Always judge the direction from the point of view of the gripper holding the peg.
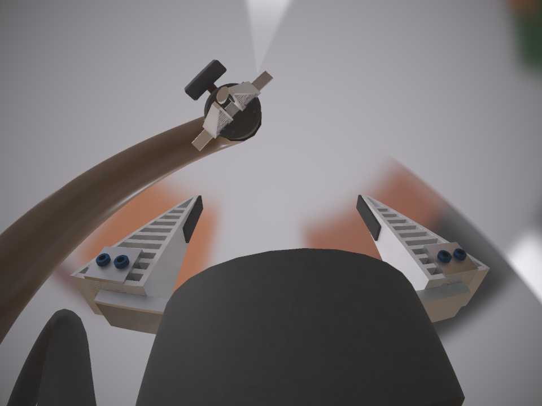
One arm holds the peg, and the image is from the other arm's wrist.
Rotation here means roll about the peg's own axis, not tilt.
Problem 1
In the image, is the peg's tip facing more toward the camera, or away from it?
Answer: toward

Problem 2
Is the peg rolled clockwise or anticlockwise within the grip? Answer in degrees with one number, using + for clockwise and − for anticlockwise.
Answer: 16

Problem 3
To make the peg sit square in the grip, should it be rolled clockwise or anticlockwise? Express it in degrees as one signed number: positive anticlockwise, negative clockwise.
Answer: 16
